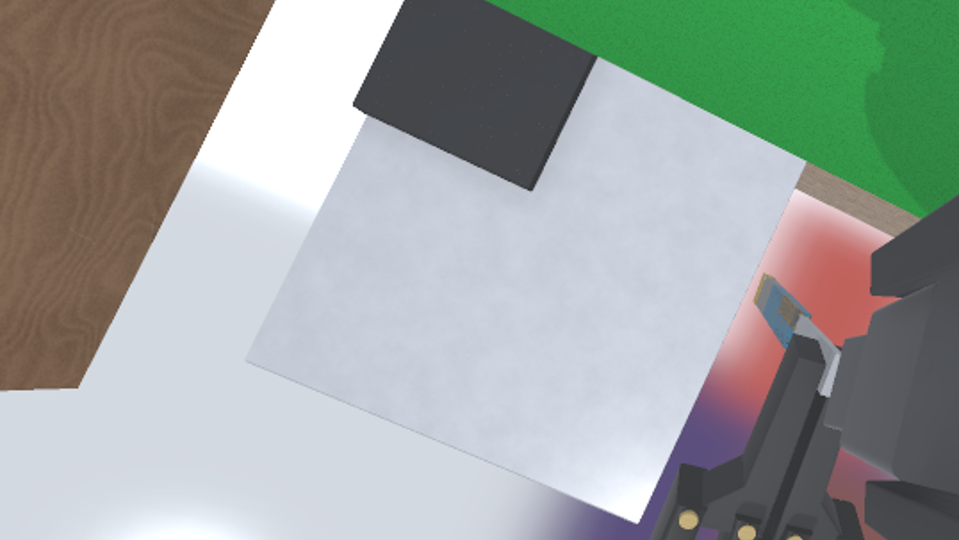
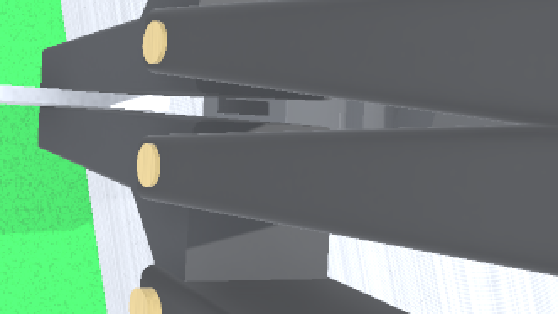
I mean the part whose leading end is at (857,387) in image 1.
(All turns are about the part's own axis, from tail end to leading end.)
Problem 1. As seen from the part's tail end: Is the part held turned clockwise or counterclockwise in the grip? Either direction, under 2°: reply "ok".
clockwise
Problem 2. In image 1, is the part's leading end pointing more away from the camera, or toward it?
away
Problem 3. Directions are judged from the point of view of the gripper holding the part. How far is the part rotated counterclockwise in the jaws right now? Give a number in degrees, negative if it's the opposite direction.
-13.4
